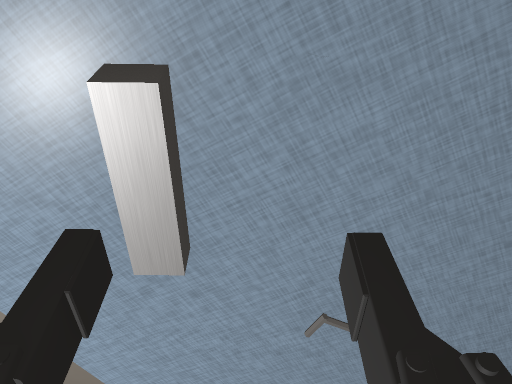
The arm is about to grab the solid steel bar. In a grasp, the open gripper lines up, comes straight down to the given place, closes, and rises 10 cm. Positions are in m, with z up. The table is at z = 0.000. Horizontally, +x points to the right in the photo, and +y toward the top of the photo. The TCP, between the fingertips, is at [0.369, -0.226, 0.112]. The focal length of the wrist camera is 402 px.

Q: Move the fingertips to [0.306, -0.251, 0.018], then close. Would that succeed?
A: Yes

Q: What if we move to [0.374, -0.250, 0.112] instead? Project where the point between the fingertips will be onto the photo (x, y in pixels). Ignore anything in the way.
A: [243, 302]

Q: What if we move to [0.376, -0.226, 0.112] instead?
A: [246, 254]

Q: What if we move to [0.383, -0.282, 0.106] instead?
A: [267, 340]

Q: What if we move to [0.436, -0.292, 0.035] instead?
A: [357, 240]

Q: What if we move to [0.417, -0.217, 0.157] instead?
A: [432, 371]

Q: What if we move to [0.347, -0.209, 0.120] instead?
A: [142, 228]

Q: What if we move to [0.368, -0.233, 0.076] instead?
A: [231, 202]

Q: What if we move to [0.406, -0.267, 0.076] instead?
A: [316, 262]
